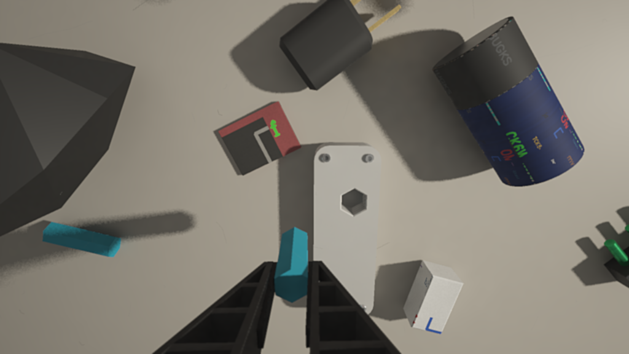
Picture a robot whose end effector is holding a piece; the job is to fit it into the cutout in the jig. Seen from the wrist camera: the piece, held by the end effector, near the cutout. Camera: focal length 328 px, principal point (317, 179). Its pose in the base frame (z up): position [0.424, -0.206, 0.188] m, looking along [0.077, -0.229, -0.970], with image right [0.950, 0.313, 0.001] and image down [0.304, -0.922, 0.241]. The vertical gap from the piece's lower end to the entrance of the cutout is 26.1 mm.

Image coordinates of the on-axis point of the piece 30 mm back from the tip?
(291, 283)

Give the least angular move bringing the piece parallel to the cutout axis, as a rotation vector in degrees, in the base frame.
[0, -2, 0]

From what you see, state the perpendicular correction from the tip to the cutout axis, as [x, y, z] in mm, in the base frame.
[22.2, 14.9, 0.0]

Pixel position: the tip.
(294, 240)

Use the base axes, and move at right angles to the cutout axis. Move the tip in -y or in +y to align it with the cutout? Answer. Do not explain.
+y

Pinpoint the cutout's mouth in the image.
(353, 202)

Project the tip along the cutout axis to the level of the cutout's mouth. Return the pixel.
(298, 216)

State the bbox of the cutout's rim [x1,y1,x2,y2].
[341, 189, 366, 215]

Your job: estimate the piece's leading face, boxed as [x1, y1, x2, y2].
[282, 227, 307, 252]

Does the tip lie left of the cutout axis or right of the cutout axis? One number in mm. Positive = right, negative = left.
-26

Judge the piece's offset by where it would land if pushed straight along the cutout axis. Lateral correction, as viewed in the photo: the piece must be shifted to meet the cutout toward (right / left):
Right

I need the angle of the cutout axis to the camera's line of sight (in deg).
19 degrees

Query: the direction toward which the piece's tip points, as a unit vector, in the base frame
[-0.04, 0.01, -1.00]

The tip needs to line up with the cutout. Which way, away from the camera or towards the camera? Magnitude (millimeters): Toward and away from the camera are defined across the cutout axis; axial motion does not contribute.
Towards, 5 mm

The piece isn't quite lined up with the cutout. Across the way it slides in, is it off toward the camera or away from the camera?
away

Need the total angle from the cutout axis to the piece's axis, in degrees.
2 degrees
